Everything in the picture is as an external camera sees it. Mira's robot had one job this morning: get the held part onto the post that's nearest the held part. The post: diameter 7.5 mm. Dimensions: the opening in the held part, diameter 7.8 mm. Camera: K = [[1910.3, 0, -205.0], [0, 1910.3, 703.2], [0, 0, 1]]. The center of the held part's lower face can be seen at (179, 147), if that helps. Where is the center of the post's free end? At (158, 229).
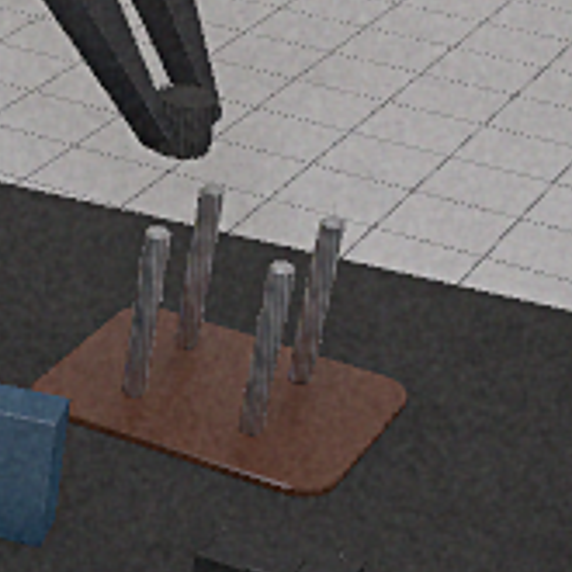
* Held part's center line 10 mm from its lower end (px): (184, 113)
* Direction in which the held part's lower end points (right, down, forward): [-0.03, 0.78, 0.62]
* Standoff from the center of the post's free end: 27 mm
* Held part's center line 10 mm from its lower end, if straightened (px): (184, 113)
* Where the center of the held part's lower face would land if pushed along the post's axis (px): (165, 235)
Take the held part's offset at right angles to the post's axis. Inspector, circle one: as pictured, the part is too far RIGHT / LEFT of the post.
Right
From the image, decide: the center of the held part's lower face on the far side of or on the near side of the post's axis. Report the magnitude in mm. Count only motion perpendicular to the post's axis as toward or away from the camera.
Hard to tell from this view: somewhere between 10 mm to the near side and 1 mm to the far side. I'd look again from closer, or from another side.
